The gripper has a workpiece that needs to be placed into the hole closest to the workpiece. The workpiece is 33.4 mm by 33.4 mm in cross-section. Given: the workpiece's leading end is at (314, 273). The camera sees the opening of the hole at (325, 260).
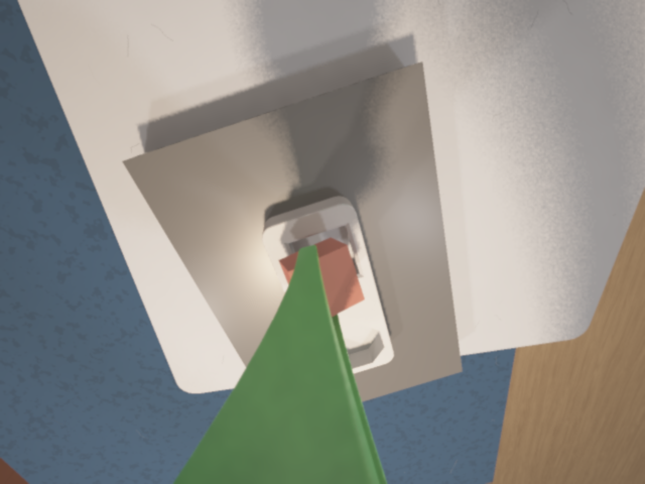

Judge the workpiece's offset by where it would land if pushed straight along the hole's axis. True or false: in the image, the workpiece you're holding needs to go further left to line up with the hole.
False
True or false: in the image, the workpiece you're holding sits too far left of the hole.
True
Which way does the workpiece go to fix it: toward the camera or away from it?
Toward the camera, 2 mm.
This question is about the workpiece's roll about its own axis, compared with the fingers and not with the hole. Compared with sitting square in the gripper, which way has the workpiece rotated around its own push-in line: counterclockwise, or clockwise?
It has rotated clockwise, by 2 degrees.
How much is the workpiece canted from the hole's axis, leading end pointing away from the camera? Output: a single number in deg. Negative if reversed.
12
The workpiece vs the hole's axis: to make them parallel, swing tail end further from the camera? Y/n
yes
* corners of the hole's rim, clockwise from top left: (288, 244), (346, 226), (360, 275), (307, 291)
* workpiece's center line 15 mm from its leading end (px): (322, 281)
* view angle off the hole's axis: 30°
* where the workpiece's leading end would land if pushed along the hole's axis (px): (313, 265)
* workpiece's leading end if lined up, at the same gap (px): (327, 268)
